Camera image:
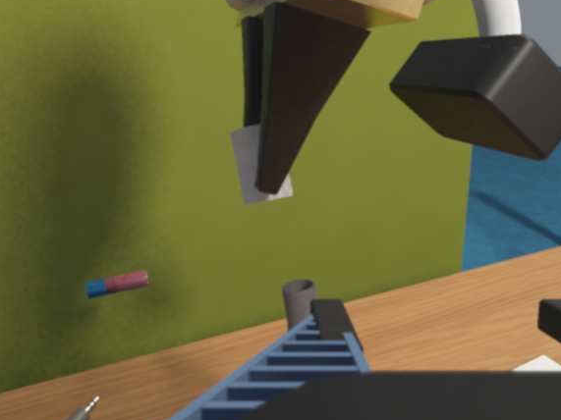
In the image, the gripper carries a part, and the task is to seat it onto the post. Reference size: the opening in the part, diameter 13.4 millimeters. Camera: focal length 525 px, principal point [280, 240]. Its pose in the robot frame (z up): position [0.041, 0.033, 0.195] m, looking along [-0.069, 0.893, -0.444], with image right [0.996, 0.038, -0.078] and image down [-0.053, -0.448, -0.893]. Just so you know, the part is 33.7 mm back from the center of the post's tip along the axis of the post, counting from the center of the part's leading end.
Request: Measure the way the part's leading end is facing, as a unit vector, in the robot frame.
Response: [0.13, -0.35, -0.93]
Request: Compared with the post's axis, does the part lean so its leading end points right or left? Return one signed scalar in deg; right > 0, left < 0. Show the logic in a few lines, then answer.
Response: Leading end at [268, 200]
20 mm back along its center line: [257, 143]
If it were straight, that would be at [259, 142]
The difference has a component of 1.9 px left
At about 2.93 px/mm, that's 1.9 / 2.93 = 0.6 mm
Its rear end leans asin(0.6 / 20) = 2° that way, so its leading end points right
=> 2
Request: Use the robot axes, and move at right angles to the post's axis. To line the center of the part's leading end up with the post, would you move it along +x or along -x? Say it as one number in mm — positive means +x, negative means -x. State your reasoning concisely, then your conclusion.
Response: Move right ≈ 5.8 mm, along [0.99, 0.10, 0.06]
Move farther from the camera ≈ 1.1 mm, along [-0.09, 0.98, -0.18]
x: 5.8 × 0.99 + 1.1 × -0.09 = 5.6 mm
=> 5.6
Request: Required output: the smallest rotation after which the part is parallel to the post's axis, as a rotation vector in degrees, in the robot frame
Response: [11, 3, 0]
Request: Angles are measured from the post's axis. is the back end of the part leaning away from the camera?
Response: yes
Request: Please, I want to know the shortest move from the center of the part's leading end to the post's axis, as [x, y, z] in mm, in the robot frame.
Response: [5.6, 1.7, 0.2]
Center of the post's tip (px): [298, 285]
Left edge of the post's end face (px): [281, 288]
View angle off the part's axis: 90°
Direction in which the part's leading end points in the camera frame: [0.19, 0.98, 0.09]
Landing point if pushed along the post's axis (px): [283, 289]
